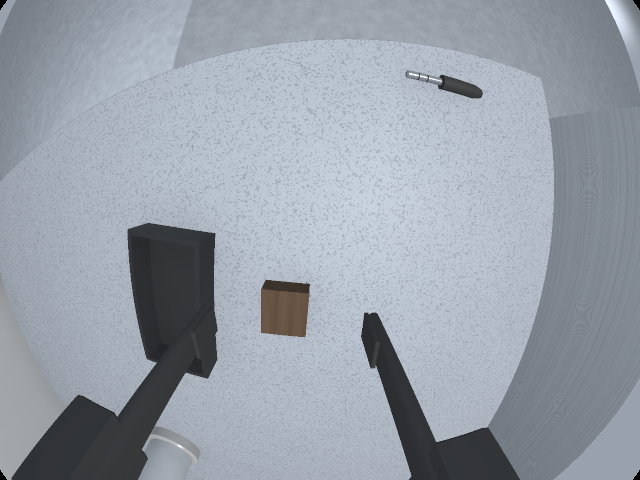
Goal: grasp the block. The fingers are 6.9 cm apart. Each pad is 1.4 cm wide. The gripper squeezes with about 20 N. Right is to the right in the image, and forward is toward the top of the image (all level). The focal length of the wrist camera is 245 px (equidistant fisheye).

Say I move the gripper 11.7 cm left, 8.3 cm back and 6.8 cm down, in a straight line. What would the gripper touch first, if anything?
The tray

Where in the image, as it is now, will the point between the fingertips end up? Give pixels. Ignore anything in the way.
(178, 351)

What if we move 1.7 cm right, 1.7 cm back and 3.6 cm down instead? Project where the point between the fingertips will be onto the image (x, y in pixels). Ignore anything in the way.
(322, 316)

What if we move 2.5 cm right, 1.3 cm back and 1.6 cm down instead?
(337, 328)
